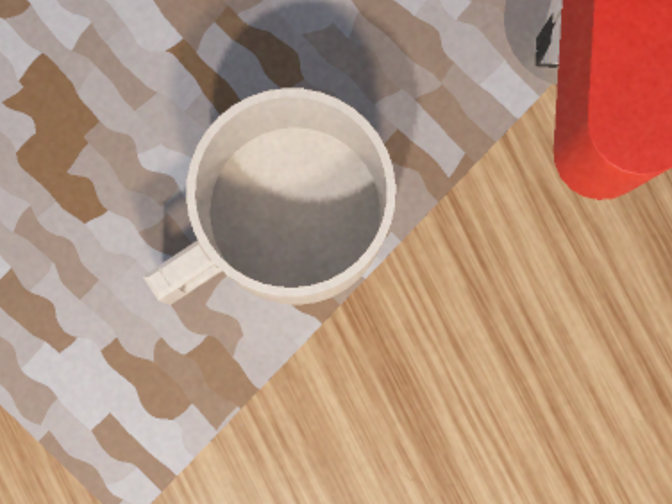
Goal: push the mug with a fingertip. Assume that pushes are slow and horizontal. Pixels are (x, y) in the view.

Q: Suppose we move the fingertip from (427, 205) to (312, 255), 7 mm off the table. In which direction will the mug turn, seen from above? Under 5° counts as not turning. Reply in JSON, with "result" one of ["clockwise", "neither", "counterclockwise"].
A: {"result": "clockwise"}
